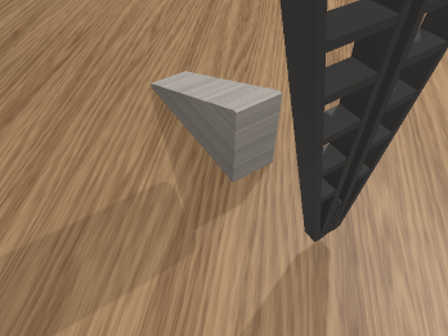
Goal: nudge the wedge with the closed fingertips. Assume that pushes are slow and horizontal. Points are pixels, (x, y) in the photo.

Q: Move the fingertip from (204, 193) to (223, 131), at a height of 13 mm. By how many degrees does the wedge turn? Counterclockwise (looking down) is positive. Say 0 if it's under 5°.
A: 24

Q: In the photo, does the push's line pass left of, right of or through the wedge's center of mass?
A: Right of it

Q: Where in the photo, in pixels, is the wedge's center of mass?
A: (218, 113)

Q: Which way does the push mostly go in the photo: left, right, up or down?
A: up
